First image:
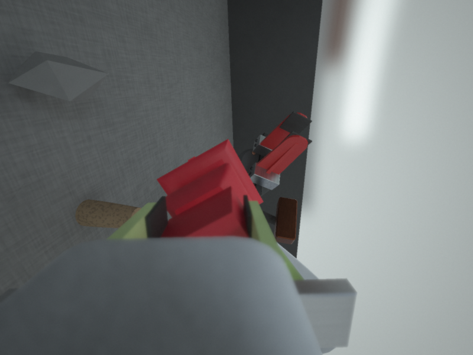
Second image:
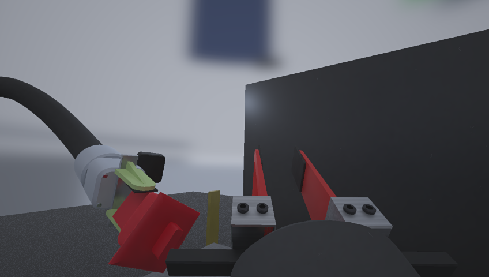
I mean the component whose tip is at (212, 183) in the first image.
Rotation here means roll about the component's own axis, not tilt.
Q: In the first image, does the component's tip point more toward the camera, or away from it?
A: Away
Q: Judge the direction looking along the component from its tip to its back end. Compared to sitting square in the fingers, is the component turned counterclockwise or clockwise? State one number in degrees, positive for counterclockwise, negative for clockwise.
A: -29
